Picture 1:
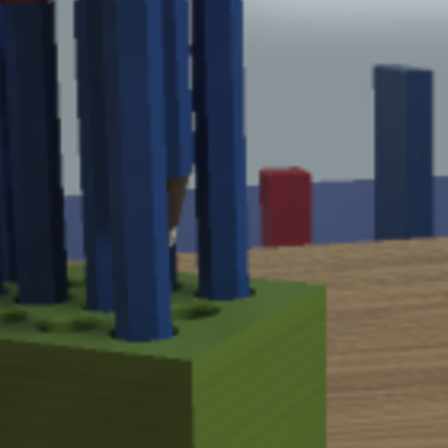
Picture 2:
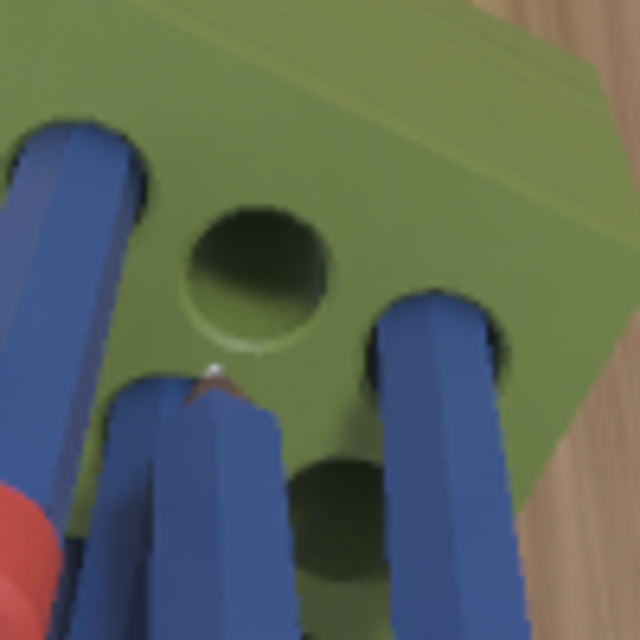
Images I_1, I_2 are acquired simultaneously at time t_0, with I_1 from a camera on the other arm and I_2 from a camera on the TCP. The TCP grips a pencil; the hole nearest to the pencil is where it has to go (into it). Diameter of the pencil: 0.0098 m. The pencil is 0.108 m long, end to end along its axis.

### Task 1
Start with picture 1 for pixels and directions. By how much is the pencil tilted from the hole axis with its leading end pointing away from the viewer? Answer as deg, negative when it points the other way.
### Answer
4

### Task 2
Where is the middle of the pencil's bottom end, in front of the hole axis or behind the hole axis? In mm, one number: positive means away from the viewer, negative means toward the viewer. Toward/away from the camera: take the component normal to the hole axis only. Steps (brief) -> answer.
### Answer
Picture 1: leading end at [170, 245], hole at [186, 311]
Picture 2: leading end at [214, 371], hole at [256, 279]
Let g be the gap along the axis, d the offset away from picture 1's camera, and s the offset to the right in picture 1
s ≈ -2.5 mm
In picture 1 it looks 12.1 mm out along the axis: 0.97 g + 0.24 d = 12.1
In picture 2 it looks -2.6 mm across the axis (right is positive): -0.99 d - 0.1 s = -2.6
Solving: g = 11.8 mm, d = 2.9 mm
So: 2.9

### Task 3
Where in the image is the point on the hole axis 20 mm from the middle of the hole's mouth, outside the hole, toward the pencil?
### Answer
[182, 203]

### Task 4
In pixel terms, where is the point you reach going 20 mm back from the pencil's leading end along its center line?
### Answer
[165, 138]

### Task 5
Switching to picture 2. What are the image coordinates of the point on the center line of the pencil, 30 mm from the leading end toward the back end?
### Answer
[223, 573]

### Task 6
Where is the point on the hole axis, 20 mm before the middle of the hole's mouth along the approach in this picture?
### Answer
[248, 386]

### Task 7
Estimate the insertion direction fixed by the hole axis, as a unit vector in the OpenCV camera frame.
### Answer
[-0.07, -0.24, 0.97]

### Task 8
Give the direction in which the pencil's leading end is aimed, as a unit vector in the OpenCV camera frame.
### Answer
[-0.13, -0.25, 0.96]

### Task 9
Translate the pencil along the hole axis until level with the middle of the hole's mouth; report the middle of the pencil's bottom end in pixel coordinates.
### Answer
[221, 309]

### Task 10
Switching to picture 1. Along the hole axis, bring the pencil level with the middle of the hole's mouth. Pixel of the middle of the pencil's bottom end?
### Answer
[172, 308]

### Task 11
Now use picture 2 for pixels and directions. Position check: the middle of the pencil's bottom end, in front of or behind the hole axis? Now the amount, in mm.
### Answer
behind, 2.8 mm
